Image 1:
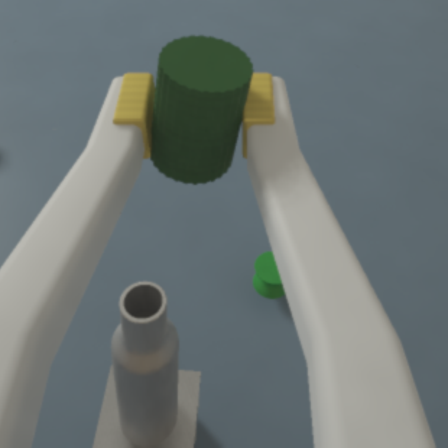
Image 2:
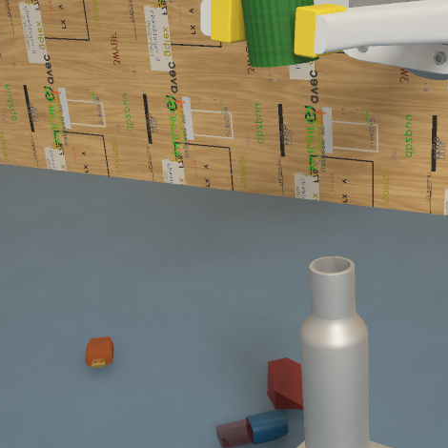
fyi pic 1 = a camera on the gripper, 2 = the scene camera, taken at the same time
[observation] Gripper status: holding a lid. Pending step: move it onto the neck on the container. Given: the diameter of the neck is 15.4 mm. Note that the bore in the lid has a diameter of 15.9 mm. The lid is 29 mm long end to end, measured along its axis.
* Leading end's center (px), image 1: x=191, y=152
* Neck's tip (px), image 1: x=143, y=301
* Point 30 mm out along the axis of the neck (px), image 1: x=140, y=242
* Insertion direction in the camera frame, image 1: [-0.08, 0.79, 0.61]
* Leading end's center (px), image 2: x=284, y=61
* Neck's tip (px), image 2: x=331, y=264
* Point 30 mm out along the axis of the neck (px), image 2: x=329, y=179
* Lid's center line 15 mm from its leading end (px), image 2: x=278, y=10
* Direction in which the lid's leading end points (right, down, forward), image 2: [0.09, 0.93, 0.36]
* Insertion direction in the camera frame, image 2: [0.02, 0.90, 0.43]
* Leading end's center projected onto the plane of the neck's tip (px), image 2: x=294, y=258
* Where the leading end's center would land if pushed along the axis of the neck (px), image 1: x=186, y=300

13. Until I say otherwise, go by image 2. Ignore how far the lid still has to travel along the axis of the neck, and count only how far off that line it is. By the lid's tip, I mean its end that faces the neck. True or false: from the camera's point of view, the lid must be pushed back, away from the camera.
False

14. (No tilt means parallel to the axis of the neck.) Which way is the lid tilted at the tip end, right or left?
Right

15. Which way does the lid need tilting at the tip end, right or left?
Left

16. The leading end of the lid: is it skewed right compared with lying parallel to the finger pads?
Yes

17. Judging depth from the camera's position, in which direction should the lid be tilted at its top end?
Toward the camera's position

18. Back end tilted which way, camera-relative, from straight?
Away from the camera.

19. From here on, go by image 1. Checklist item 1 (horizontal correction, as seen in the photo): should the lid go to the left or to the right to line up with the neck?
Left
